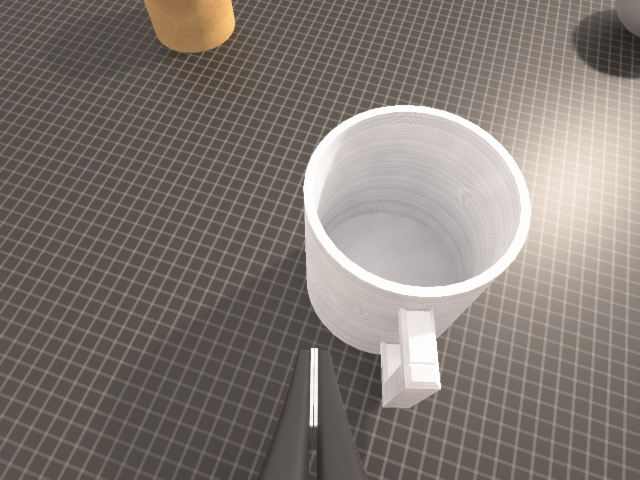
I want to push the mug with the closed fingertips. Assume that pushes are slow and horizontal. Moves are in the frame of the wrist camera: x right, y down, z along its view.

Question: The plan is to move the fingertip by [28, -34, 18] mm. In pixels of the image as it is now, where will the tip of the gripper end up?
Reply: [388, 254]

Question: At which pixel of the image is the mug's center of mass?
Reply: [394, 259]

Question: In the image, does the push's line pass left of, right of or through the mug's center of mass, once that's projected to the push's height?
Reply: Through it

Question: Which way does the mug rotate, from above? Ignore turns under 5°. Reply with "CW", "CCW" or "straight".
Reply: straight
